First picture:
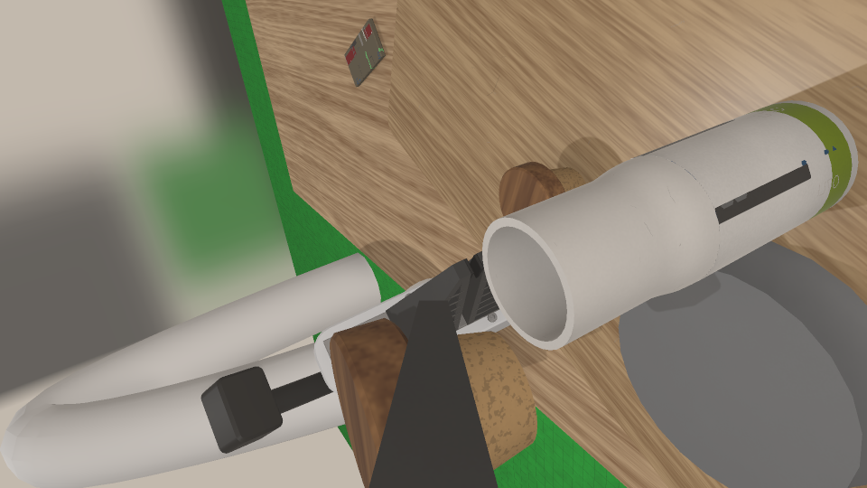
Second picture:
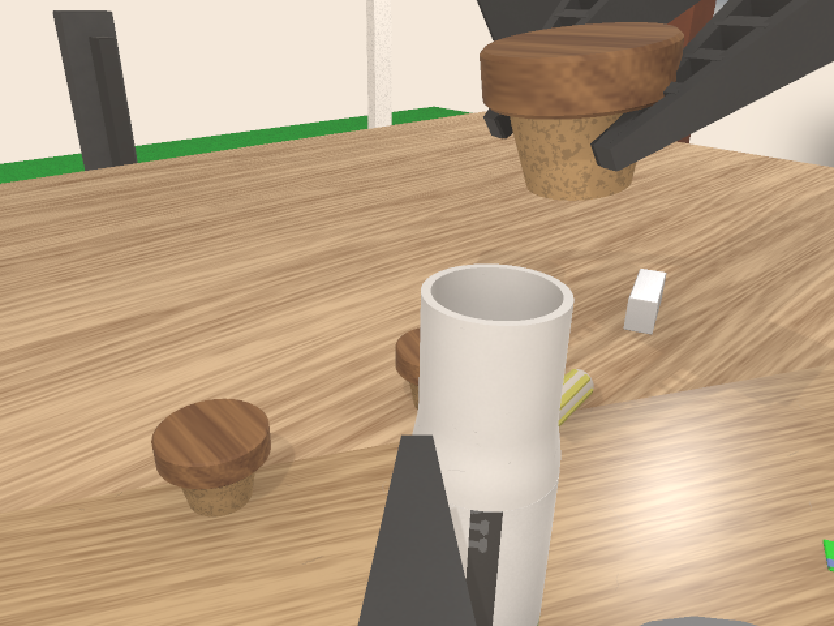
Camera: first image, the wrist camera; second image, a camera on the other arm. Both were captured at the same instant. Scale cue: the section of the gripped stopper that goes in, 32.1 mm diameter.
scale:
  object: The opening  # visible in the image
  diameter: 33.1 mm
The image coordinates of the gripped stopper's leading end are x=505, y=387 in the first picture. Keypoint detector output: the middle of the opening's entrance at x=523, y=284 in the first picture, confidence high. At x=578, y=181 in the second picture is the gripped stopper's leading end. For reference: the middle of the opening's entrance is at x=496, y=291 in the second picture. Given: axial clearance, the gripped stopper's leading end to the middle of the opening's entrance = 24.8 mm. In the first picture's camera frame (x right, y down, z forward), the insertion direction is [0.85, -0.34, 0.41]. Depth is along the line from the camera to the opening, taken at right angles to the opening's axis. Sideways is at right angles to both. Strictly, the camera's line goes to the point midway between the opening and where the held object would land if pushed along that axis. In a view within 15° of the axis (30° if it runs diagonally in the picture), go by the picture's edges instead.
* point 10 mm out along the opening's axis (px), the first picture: x=494, y=298
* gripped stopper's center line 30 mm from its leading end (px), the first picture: x=377, y=434
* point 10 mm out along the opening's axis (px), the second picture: x=499, y=254
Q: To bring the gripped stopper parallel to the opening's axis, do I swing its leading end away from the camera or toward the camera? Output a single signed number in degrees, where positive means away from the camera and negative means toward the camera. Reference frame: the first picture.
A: 4
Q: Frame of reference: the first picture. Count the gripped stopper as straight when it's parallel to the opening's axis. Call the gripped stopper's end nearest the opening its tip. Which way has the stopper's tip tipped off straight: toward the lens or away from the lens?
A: Toward the lens, by 4°.
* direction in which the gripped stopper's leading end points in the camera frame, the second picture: [0.12, 0.86, 0.49]
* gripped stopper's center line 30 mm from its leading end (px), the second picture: x=578, y=56
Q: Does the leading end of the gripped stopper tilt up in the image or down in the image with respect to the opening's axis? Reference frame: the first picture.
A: down
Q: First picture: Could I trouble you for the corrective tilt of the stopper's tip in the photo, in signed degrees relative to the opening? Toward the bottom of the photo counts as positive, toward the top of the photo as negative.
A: -8°
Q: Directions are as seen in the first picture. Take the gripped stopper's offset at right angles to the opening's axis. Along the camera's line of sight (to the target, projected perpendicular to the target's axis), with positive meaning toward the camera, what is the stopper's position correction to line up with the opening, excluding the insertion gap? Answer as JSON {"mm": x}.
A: {"mm": -13.7}
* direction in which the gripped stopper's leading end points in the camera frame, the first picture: [0.92, -0.24, 0.31]
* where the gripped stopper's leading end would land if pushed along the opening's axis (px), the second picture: x=567, y=273
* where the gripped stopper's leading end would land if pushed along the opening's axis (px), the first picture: x=587, y=341
